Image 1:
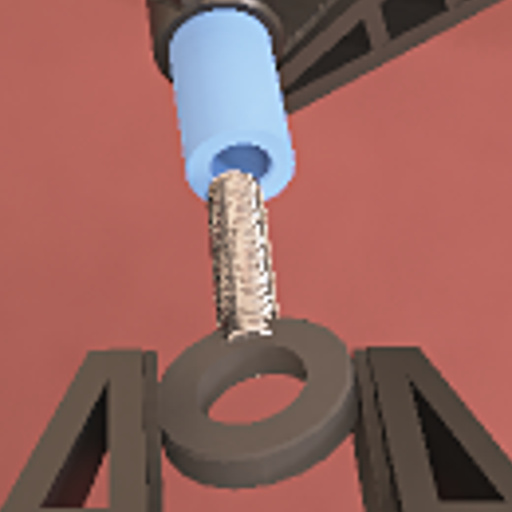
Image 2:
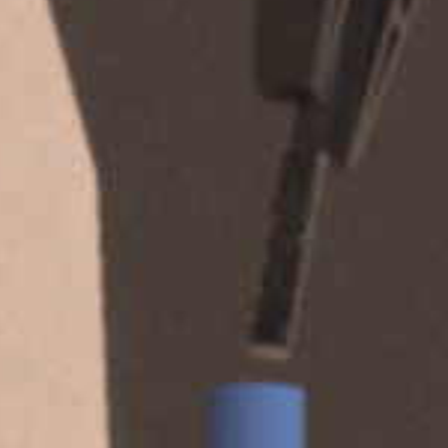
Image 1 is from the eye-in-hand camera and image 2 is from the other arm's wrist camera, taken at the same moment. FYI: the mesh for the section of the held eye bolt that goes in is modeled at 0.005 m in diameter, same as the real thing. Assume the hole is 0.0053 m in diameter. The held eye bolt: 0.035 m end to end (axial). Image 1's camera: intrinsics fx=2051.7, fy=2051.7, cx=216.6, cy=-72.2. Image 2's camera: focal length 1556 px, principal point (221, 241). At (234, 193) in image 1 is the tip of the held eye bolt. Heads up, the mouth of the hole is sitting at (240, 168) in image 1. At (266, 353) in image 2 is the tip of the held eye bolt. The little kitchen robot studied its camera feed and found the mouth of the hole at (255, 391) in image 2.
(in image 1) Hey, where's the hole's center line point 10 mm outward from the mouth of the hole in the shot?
(255, 251)
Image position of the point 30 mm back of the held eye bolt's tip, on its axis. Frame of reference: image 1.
(258, 427)
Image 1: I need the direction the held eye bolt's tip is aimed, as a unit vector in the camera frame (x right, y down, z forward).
[-0.05, -0.46, 0.89]
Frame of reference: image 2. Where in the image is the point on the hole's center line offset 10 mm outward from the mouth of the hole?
(255, 293)
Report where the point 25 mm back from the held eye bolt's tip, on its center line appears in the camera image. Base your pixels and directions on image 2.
(310, 125)
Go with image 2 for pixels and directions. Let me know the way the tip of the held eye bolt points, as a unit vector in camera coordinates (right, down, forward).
[-0.19, 0.95, -0.25]
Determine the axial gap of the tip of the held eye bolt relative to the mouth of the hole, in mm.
4.0 mm
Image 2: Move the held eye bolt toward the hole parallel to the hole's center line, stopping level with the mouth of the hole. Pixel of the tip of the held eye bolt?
(266, 392)
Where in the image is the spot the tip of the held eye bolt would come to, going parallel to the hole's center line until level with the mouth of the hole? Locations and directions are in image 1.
(229, 161)
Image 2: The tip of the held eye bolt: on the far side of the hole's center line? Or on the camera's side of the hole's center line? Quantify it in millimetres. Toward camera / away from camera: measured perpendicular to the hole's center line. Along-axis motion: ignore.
Far side, 0.8 mm
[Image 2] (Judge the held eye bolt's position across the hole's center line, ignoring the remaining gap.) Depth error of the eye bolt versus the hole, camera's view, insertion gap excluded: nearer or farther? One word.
farther
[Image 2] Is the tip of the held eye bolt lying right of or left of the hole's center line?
Right
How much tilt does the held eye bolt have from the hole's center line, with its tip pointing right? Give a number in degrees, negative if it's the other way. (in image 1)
2
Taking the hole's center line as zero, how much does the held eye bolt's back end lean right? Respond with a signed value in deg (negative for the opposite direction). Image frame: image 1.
-2
